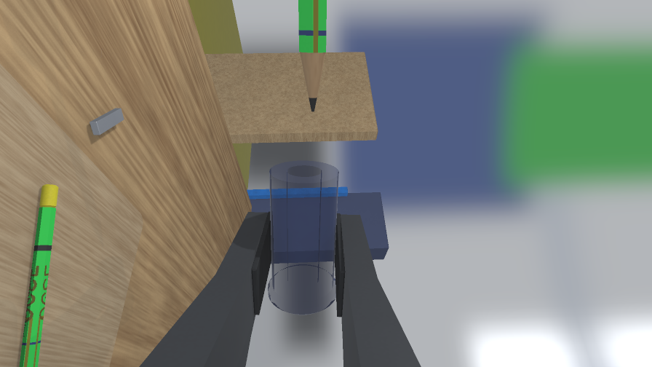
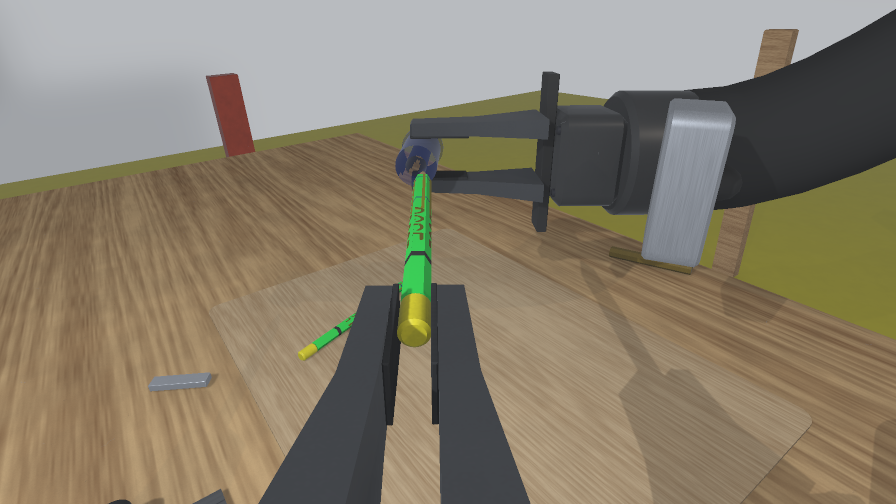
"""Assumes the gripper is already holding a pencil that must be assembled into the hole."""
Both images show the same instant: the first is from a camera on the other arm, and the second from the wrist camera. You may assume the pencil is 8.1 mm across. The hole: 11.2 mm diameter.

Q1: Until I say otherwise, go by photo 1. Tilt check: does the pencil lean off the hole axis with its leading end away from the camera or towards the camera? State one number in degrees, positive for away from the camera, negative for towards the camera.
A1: 3
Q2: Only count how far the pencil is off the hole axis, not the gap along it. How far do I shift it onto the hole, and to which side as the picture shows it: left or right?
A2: 2 mm to the left
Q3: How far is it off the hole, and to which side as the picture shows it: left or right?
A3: 2 mm to the right
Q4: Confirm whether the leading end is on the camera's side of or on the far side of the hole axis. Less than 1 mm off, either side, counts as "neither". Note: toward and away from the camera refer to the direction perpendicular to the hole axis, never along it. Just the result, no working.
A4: Camera's side
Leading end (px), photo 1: [312, 111]
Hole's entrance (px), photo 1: [304, 170]
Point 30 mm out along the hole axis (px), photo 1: [305, 71]
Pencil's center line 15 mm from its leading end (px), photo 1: [312, 55]
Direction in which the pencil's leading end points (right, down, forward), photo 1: [-0.01, 0.91, 0.41]
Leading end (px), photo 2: [423, 171]
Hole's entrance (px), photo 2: [416, 166]
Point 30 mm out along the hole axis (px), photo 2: [410, 182]
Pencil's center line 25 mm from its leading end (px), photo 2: [422, 187]
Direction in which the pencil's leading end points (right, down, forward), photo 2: [-0.03, -0.43, 0.90]
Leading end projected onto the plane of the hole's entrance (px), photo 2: [426, 161]
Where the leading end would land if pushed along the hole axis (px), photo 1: [311, 176]
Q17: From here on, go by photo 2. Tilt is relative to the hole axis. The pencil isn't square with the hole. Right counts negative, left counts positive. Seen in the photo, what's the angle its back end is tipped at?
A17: -3°
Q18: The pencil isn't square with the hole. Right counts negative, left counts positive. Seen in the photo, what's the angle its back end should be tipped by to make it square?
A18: 3°
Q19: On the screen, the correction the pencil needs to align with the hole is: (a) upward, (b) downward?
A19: (b) downward
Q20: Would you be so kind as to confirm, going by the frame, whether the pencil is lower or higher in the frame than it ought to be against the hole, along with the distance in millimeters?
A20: Higher, 2 mm
